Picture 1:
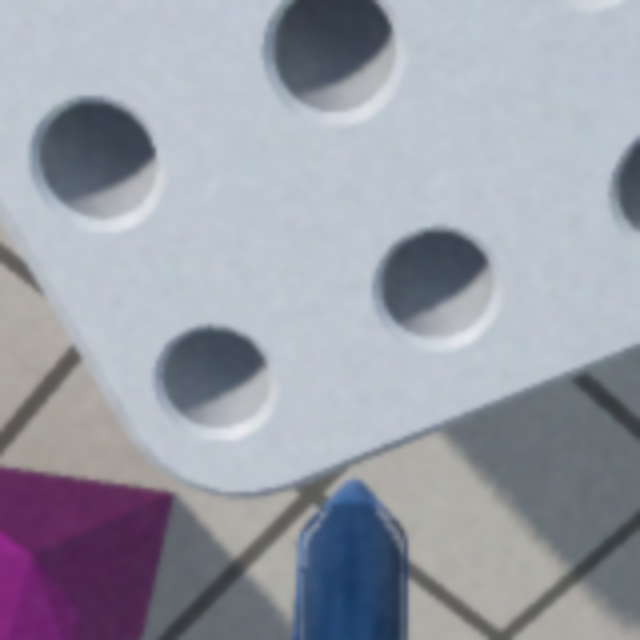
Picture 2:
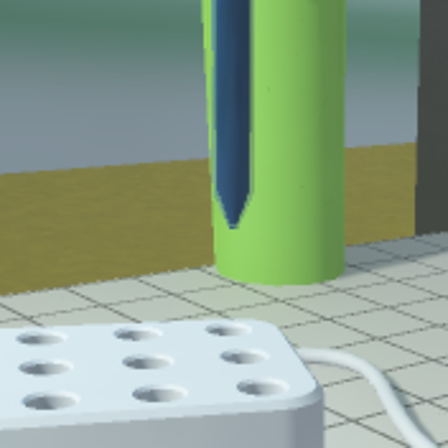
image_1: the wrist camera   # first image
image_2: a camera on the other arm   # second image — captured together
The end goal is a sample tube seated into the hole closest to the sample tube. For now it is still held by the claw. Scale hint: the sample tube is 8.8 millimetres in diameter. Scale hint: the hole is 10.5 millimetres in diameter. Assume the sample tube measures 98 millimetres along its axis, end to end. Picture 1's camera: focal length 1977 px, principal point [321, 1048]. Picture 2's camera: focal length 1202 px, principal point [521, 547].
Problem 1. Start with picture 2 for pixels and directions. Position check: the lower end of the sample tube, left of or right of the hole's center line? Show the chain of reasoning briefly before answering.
Tip at [233, 227], hole at [244, 356]
Gap along the axis ≈ 33.3 mm
Pushed straight in, it lands at [238, 365]
Its miss has a component of 6.5 px left
Scale that way ≈ 4.15 px/mm
Offset = 6.5 / 4.15 = 1.6 mm
Answer: left

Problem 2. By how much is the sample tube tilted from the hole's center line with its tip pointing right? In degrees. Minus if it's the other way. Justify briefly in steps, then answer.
Tip at [233, 227]
30 mm back along its center line: [232, 91]
If it were straight, that would be at [227, 90]
The difference has a component of 5.3 px right
At about 4.66 px/mm, that's 5.3 / 4.66 = 1.1 mm
Its back end leans asin(1.1 / 30) = 2° that way, so its tip points left
Answer: -2

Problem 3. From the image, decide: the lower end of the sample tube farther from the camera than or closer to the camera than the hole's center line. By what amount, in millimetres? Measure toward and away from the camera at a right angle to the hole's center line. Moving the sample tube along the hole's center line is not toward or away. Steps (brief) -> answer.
Picture 2: tip at [233, 227], hole at [244, 356]
Picture 1: tip at [354, 490], hole at [437, 290]
Let g be the gap along the axis, d the offset away from picture 2's camera, and s the offset to the right in picture 2
s ≈ -1.6 mm
In picture 2 it looks 29.4 mm out along the axis: 0.95 g + 0.31 d = 29.4
In picture 1 it looks -7.4 mm across the axis (right is positive): 0.98 d + 0.19 s = -7.4
Solving: g = 33.3 mm, d = -7.2 mm
Answer: closer, 7.2 mm
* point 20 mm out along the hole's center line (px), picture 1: [441, 402]
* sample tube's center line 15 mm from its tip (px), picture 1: [351, 604]
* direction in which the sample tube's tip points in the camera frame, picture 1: [0.03, -0.77, 0.64]
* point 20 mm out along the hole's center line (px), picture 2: [241, 276]
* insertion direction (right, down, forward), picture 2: [-0.07, 0.89, 0.45]
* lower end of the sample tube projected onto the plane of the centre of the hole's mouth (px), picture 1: [358, 294]
